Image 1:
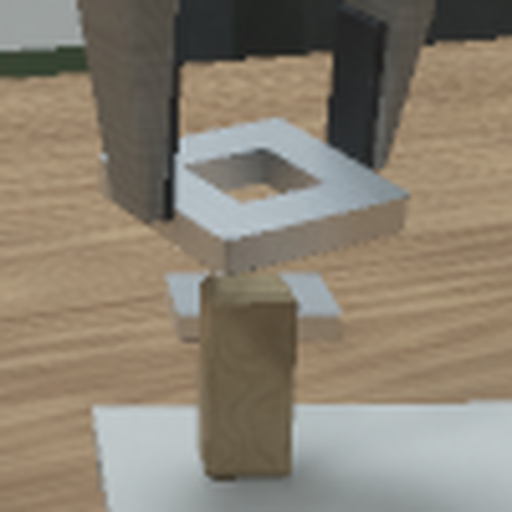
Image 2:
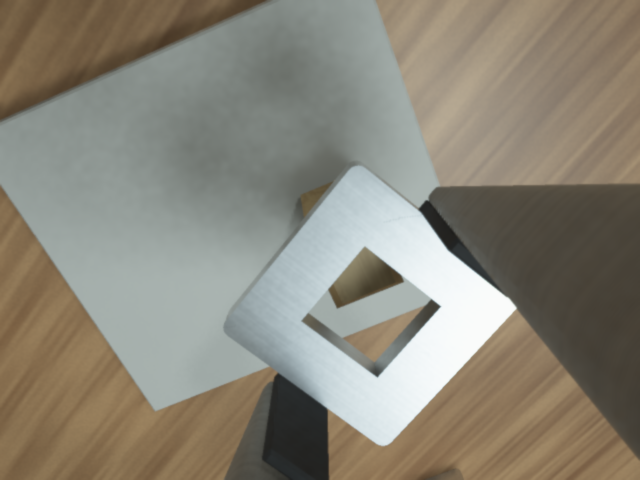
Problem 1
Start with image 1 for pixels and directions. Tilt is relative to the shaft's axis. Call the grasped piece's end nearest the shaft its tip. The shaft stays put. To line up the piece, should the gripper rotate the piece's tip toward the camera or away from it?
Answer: Rotate the tip 11° toward the camera.
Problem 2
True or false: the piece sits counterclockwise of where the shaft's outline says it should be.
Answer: True.
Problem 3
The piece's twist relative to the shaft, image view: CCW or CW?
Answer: CCW
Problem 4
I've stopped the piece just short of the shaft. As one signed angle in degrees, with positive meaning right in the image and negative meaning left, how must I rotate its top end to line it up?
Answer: -2°
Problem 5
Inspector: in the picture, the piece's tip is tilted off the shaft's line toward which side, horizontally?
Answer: Left
